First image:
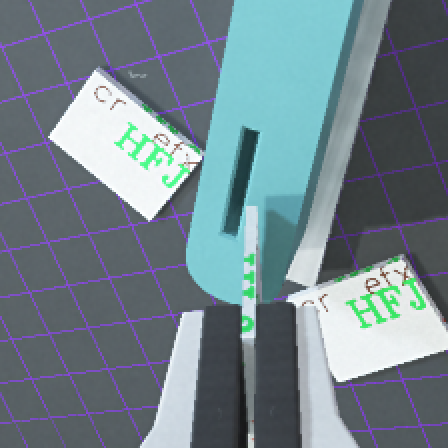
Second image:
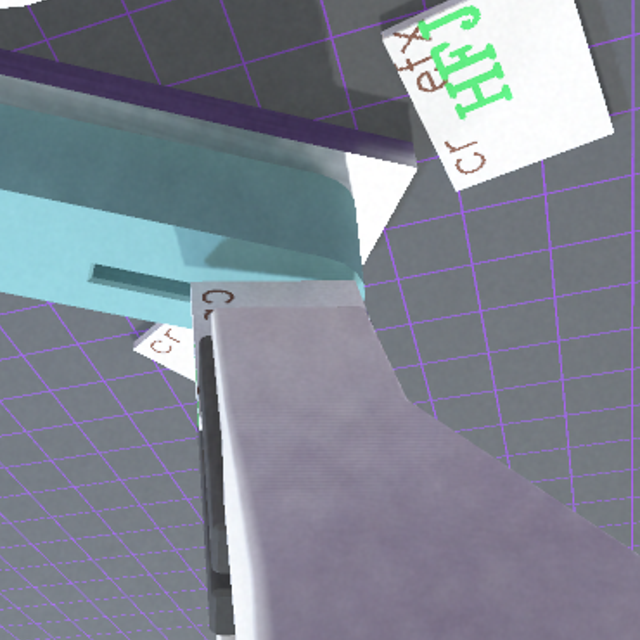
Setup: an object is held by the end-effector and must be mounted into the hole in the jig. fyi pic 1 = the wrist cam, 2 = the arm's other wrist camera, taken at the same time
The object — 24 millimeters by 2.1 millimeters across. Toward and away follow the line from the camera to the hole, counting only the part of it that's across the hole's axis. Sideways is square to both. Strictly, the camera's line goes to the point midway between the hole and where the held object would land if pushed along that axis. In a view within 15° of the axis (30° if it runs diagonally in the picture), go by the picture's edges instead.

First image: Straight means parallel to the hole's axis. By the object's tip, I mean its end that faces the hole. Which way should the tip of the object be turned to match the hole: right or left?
Right
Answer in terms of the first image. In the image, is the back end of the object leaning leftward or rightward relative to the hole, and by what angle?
Rightward, 17.4°
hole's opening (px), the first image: (239, 185)
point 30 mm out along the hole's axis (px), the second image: (159, 459)
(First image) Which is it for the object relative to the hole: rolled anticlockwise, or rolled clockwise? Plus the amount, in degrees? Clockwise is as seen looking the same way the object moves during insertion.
anticlockwise, 13.3°
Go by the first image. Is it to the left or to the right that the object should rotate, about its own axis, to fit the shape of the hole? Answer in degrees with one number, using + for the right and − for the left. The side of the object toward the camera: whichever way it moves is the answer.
13.3
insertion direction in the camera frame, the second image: [0.07, -0.76, 0.65]
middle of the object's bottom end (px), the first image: (254, 255)
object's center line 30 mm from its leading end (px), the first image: (252, 384)
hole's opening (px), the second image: (174, 289)
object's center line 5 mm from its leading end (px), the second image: (276, 303)
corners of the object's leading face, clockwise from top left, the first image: (246, 205), (257, 204), (262, 302), (252, 303)
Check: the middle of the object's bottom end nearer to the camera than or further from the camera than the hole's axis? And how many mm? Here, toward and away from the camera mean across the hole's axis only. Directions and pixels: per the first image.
further, 11.6 mm
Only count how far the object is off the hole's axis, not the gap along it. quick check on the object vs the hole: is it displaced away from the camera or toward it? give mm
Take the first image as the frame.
away from the camera, 11.6 mm
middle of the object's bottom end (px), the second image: (272, 286)
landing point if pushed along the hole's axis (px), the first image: (256, 251)
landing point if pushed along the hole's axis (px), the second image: (272, 280)
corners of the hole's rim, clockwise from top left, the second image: (94, 266), (256, 299), (250, 311), (91, 279)
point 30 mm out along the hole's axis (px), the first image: (178, 285)
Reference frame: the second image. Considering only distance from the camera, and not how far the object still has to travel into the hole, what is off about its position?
It is too close to the camera
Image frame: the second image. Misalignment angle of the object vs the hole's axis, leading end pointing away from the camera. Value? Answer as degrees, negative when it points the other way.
17.2
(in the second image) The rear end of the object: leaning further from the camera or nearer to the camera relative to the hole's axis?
nearer
